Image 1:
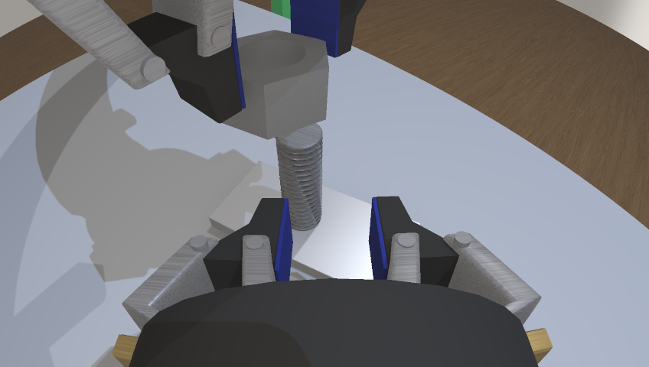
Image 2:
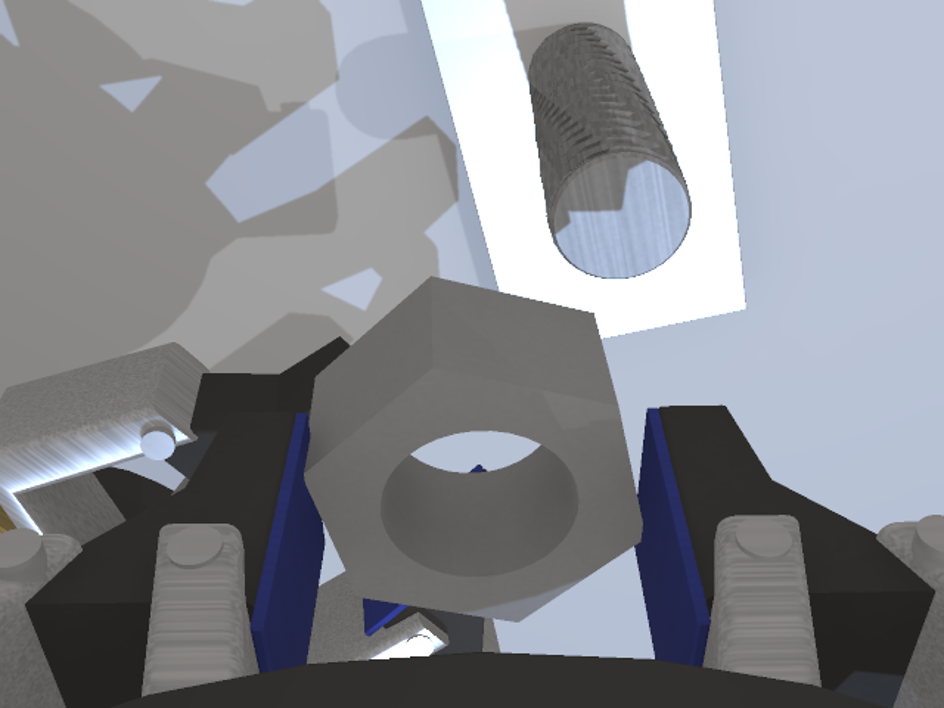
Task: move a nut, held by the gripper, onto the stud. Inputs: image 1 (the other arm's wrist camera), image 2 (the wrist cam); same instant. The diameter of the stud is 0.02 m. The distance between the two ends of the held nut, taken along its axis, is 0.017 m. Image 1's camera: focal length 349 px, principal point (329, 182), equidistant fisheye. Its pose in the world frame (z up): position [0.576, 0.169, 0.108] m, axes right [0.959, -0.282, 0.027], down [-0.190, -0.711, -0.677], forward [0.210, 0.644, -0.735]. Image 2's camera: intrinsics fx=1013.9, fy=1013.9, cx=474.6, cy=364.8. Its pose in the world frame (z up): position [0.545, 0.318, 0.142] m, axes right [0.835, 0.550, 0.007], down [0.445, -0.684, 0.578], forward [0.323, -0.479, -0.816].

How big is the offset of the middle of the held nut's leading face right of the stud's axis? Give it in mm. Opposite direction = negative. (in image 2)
-21.4

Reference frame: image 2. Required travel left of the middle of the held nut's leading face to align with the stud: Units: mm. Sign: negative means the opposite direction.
-21.4

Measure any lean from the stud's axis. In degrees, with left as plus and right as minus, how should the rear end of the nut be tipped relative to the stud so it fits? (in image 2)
+2°

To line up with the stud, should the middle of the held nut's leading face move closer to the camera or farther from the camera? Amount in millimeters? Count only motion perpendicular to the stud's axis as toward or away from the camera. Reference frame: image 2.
closer, 6.1 mm

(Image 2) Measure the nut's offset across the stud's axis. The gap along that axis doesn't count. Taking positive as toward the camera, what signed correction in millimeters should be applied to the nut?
+6.1 mm
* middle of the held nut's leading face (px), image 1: (272, 102)
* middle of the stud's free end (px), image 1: (298, 132)
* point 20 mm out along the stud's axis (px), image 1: (297, 90)
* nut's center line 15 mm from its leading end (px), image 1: (270, 59)
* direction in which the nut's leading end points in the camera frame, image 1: [-0.05, 0.70, 0.72]
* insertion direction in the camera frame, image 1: [-0.03, 0.68, 0.74]
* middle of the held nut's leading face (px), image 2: (472, 406)
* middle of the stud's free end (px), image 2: (621, 220)
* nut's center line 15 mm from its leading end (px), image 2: (478, 494)
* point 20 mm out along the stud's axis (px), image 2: (642, 298)
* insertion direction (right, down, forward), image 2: [-0.01, -0.58, 0.82]
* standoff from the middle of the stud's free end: 28.9 mm
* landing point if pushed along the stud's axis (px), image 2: (471, 280)
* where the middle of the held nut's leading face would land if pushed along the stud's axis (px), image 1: (278, 169)
